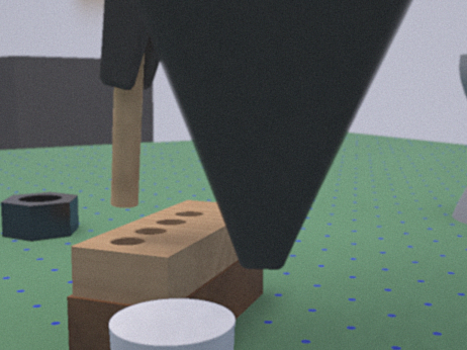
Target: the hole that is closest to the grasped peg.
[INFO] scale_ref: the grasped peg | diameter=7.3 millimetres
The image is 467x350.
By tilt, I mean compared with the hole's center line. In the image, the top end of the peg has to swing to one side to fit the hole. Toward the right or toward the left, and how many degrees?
Toward the left, 3°
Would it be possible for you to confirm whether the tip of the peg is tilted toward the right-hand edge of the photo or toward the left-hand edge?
It is tilted toward the left-hand edge.
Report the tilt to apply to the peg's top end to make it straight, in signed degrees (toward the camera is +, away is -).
-6°
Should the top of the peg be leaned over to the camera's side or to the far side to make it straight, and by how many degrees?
To the far side, 6 degrees.
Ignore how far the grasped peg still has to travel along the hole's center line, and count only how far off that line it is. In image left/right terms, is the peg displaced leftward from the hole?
Yes
